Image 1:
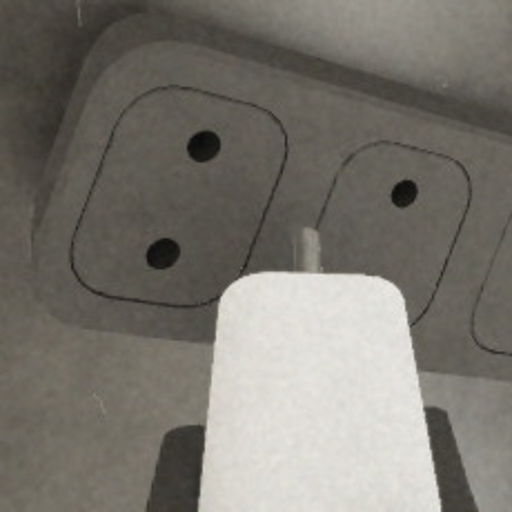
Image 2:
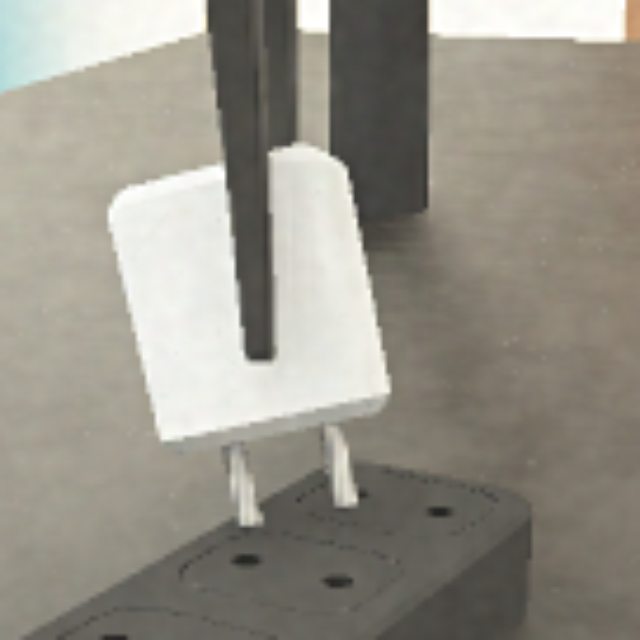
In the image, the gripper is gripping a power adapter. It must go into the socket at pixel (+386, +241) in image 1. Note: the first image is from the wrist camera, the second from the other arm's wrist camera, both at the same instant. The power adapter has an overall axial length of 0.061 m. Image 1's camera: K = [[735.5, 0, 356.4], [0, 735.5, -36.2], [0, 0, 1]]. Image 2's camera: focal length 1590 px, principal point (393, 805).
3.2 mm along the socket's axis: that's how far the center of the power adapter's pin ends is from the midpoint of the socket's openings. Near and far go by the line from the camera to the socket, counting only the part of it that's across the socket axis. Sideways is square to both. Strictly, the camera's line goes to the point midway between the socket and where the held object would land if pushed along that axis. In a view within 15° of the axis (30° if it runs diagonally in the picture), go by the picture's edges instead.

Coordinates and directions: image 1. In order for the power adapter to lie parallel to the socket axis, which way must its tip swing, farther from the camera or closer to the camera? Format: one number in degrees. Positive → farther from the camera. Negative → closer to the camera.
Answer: 5
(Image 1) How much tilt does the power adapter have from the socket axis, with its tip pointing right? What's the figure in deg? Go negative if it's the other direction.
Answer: 20
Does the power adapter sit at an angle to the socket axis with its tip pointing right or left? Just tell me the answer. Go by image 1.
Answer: Right
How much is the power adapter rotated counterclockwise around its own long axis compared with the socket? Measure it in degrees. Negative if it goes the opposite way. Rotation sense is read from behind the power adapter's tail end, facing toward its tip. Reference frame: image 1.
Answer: 18
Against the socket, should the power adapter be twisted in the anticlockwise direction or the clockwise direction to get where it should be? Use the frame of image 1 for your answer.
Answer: clockwise
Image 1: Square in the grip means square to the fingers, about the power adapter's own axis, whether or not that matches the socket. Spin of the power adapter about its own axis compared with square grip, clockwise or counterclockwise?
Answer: Clockwise
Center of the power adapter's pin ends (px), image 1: (300, 278)
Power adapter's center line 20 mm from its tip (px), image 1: (302, 385)
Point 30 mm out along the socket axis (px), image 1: (466, 345)
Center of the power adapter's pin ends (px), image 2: (298, 517)
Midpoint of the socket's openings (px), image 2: (291, 570)
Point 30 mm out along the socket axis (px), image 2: (287, 402)
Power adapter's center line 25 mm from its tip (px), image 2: (269, 380)
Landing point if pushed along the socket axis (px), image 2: (299, 534)
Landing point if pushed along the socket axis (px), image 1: (295, 268)
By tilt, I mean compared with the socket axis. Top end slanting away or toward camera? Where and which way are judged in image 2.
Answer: away
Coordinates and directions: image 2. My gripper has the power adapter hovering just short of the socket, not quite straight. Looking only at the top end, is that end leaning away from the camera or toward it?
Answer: Away from the camera.
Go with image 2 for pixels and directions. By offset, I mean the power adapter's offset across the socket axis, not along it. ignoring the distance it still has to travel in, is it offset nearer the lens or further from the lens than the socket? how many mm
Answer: further from the lens, 17.4 mm
